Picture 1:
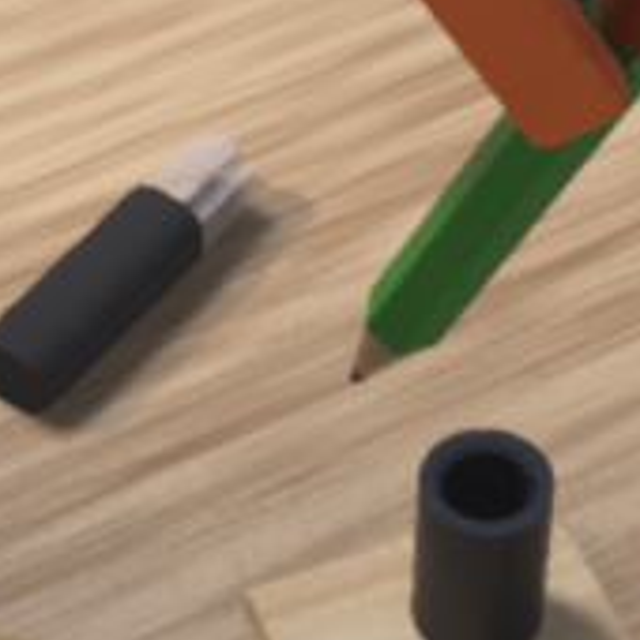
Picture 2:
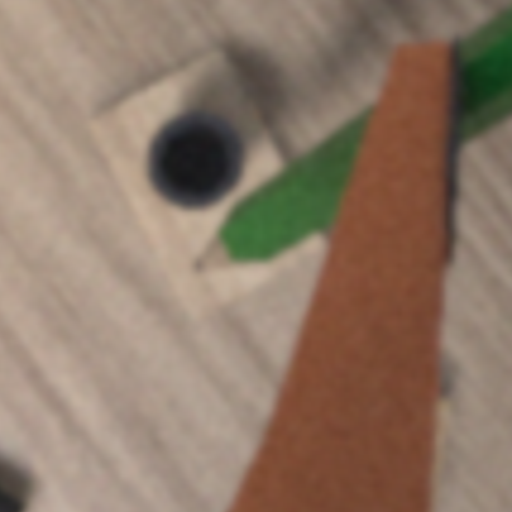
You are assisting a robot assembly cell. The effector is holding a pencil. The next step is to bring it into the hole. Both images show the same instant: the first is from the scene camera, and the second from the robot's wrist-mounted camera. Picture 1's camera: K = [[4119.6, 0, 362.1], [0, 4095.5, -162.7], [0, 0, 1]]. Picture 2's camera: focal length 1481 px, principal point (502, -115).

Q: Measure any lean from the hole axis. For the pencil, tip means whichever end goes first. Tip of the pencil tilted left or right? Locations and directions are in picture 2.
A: Left

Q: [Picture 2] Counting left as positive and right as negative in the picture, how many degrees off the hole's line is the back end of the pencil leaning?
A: -19°

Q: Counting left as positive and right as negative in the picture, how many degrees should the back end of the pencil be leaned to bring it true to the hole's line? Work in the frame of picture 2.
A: 19°

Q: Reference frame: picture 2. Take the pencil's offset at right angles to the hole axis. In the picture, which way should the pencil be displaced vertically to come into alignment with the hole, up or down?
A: Up

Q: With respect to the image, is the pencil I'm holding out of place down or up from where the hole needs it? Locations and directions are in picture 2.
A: down

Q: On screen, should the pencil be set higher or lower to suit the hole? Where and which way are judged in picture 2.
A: higher

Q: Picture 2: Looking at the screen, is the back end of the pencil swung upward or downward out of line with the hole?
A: upward

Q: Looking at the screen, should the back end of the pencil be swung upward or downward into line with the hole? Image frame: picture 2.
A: downward

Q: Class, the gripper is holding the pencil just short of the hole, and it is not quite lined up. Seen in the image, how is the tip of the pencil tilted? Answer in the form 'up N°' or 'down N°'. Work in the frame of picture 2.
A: down 16°
